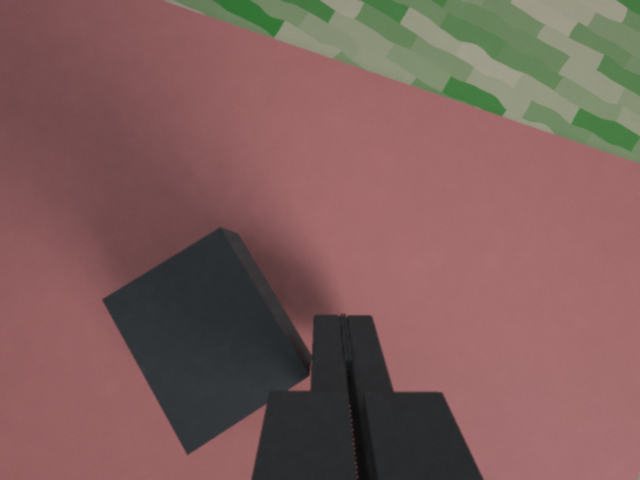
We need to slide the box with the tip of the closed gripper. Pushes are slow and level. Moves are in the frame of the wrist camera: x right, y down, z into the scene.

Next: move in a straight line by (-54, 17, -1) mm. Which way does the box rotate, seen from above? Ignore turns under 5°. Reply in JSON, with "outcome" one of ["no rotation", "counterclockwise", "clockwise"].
{"outcome": "clockwise"}

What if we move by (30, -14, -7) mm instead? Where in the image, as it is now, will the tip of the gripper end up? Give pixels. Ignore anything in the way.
(413, 307)

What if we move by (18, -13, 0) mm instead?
(382, 304)

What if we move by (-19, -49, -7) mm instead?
(297, 223)

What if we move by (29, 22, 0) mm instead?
(406, 384)

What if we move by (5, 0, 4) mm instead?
(353, 331)
